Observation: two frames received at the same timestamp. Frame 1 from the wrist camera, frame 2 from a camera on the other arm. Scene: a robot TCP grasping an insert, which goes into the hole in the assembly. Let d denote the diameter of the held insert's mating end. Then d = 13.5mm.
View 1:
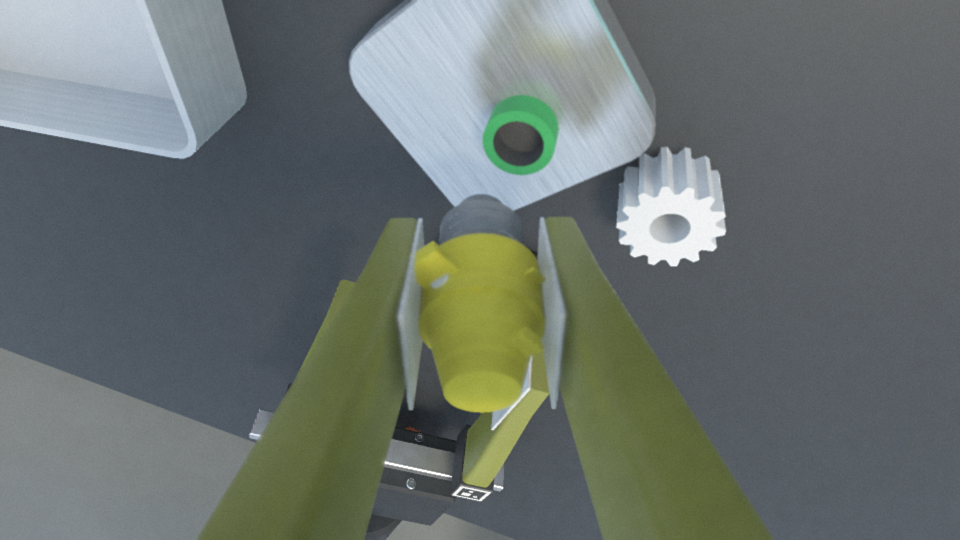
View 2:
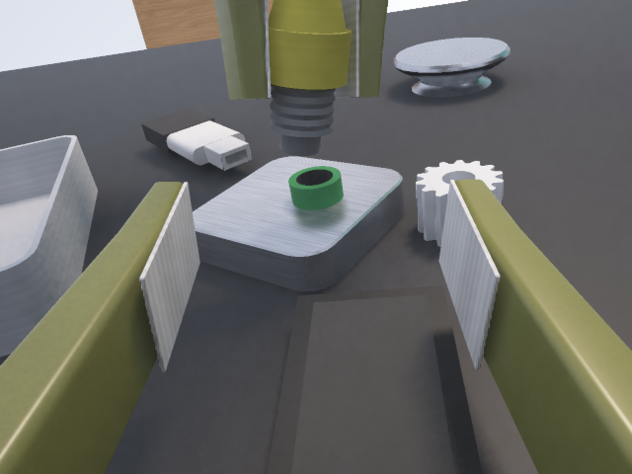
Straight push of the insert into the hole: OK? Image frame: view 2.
No. Tilt the insert's tail end 12.4° to the left and 2.5° nearer to the camera, pivoting on its tip. Move the insert 3.5 mm to the right and 12.9 mm further from the camera. Then push it straight in.
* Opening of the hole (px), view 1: (518, 144)
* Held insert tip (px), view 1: (481, 212)
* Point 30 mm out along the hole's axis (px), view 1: (496, 214)
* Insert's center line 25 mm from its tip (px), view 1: (481, 281)
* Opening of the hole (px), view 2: (314, 177)
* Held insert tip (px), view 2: (299, 149)
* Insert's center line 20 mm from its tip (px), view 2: (303, 90)
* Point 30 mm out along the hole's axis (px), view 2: (301, 98)
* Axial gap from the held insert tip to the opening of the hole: 16.6 mm
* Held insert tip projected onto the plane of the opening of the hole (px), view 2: (307, 193)
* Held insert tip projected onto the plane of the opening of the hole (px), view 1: (493, 176)
